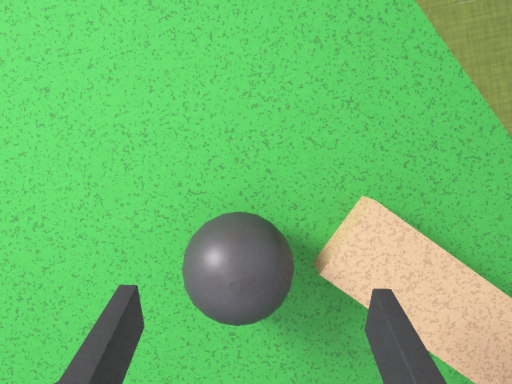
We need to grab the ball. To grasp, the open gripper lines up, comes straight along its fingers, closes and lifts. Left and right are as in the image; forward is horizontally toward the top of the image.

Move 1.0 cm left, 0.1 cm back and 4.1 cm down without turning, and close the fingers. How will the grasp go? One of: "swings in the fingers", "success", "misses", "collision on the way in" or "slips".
success

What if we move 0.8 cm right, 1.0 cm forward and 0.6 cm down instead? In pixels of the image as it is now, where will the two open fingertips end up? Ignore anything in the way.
(164, 276) and (383, 279)

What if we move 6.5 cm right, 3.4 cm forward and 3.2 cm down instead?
(301, 207) and (487, 210)
